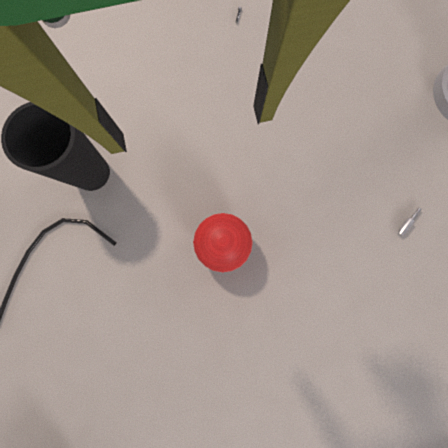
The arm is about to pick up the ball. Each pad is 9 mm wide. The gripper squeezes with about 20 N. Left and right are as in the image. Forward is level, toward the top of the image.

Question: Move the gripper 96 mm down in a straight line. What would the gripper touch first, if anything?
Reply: Nothing
